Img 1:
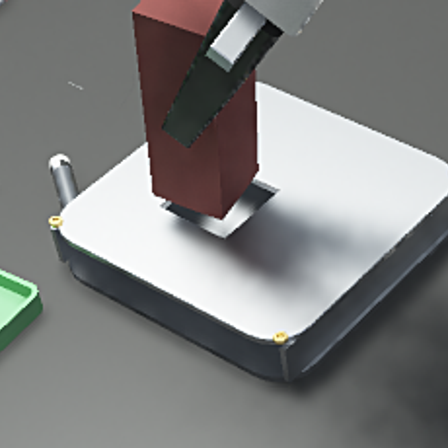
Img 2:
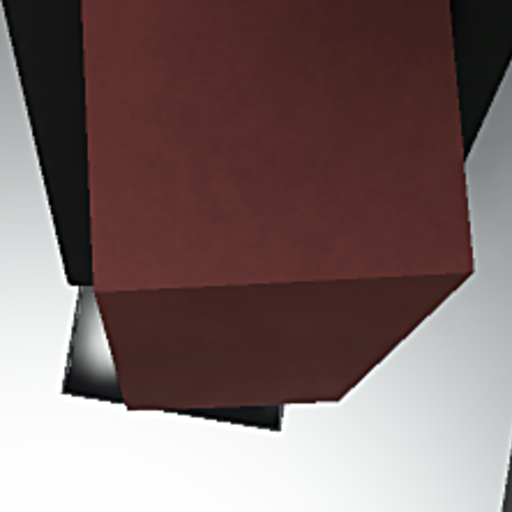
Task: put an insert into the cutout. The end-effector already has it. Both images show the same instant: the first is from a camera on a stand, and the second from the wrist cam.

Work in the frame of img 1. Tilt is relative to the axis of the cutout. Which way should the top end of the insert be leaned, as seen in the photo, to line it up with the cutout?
Left

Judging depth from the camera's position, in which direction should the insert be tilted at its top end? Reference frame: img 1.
Away from the camera's position

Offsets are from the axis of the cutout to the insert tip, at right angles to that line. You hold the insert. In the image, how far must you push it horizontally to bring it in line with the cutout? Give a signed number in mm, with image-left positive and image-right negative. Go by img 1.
-4.9 mm

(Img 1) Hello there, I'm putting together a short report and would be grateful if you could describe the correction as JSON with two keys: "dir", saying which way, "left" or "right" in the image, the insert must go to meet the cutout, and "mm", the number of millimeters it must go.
{"dir": "right", "mm": 4.9}

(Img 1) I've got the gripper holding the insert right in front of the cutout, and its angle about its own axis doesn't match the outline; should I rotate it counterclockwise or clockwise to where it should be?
Rotate it 13° clockwise.

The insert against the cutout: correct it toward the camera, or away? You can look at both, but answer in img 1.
away

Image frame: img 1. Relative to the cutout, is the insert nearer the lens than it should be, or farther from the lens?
Nearer
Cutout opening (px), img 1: (219,198)
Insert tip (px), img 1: (206,183)
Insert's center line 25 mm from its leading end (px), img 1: (203,141)
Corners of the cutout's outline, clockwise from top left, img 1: (160,206), (215,160), (278,190), (224,237)
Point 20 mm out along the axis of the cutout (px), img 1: (213,163)
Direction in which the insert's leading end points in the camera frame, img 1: [-0.05, 0.58, 0.81]
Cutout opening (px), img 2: (187,303)
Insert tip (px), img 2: (226,303)
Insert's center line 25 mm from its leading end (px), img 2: (233,271)
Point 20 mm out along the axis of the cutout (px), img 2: (187,294)
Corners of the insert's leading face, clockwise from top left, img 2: (117,209), (323,197), (338,402), (127,411)
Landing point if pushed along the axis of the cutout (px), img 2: (224,309)
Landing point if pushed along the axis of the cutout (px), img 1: (210,206)
